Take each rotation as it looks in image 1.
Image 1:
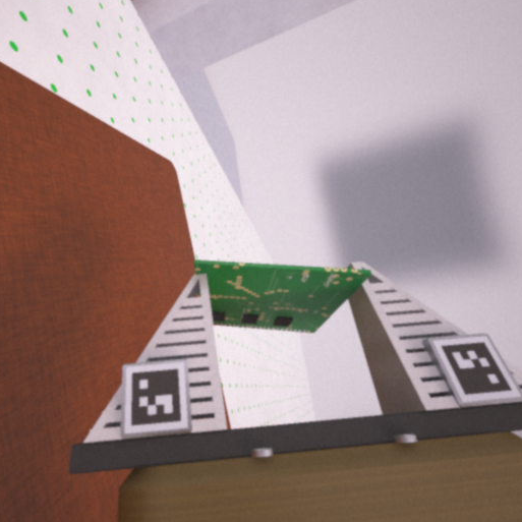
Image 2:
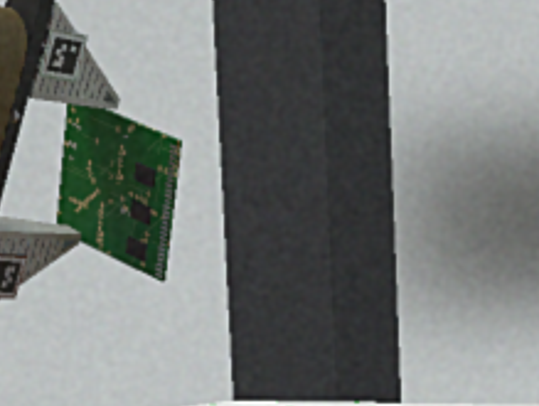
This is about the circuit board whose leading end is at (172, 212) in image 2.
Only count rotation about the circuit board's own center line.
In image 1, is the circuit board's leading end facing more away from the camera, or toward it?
Away
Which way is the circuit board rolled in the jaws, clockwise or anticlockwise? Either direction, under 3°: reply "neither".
Clockwise
